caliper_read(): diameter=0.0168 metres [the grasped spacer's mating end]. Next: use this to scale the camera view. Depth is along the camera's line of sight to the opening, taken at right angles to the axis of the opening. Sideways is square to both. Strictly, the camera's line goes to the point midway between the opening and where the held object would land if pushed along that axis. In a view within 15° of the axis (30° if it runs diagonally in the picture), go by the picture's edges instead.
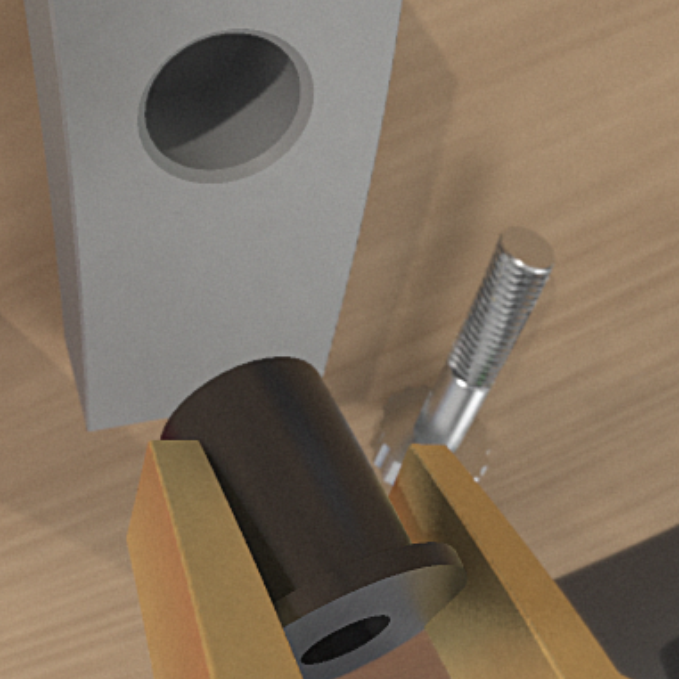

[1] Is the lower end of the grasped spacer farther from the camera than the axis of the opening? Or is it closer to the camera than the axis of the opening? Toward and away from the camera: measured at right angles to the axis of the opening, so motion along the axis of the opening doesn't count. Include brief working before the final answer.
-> Leading end at (242, 419), opening at (228, 110)
Gap along the axis ≈ 28.5 mm
Pushed straight in, it lands at (163, 215)
Its miss has a component of 67.2 px farther from the camera
Scale that way ≈ 6.94 px/mm
Offset = 67.2 / 6.94 = 9.7 mm
Answer: Farther
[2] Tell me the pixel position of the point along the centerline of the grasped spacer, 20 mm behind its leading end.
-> (331, 608)
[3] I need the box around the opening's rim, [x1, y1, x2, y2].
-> [148, 38, 304, 176]
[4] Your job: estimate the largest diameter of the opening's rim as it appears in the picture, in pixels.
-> 163 px
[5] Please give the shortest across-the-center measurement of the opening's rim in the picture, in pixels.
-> 130 px
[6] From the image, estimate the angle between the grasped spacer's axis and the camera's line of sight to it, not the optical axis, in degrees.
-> 60°
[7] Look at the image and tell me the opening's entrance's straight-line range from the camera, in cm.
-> 9.5 cm
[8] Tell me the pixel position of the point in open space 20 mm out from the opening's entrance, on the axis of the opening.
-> (301, 239)
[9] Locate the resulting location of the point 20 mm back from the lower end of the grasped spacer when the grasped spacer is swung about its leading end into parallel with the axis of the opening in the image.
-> (304, 617)
